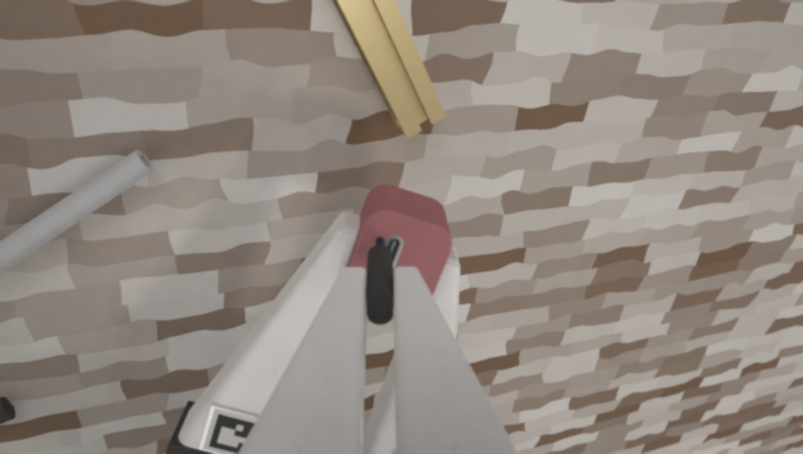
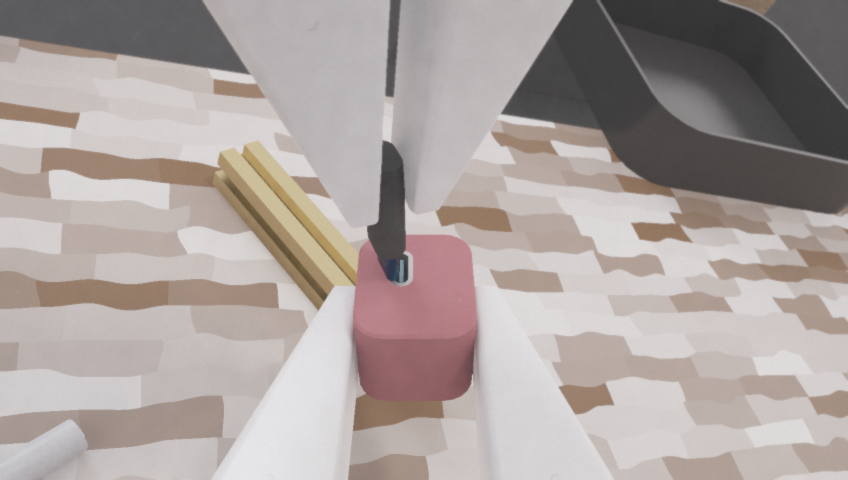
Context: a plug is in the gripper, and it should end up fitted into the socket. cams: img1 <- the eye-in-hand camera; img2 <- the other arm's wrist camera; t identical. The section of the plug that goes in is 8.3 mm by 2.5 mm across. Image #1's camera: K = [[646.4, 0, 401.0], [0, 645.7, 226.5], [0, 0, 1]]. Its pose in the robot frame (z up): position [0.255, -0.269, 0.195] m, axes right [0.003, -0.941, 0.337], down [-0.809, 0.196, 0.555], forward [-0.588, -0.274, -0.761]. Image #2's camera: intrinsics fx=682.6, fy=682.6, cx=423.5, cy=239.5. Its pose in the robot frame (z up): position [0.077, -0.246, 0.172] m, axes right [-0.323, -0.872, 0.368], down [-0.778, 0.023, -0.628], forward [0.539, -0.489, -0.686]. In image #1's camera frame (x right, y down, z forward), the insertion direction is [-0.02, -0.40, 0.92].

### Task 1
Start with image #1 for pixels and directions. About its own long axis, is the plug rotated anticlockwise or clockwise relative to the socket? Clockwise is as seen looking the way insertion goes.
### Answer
Anticlockwise

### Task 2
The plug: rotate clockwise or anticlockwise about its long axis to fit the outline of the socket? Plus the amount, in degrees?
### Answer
21 degrees clockwise

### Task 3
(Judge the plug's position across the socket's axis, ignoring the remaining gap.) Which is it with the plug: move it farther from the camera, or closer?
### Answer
Move it farther from the camera, 0.8 mm.
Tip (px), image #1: [380, 250]
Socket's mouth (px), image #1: [391, 253]
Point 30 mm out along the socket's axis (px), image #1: [391, 312]
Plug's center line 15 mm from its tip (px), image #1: [380, 277]
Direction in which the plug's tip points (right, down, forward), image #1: [-0.02, -0.40, 0.92]
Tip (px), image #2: [387, 268]
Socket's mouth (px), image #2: [401, 268]
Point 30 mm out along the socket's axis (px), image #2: [397, 147]
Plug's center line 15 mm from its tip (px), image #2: [385, 212]
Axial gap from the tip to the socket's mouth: 0.1 mm
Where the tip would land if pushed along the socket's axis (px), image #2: [387, 268]
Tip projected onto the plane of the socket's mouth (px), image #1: [380, 250]
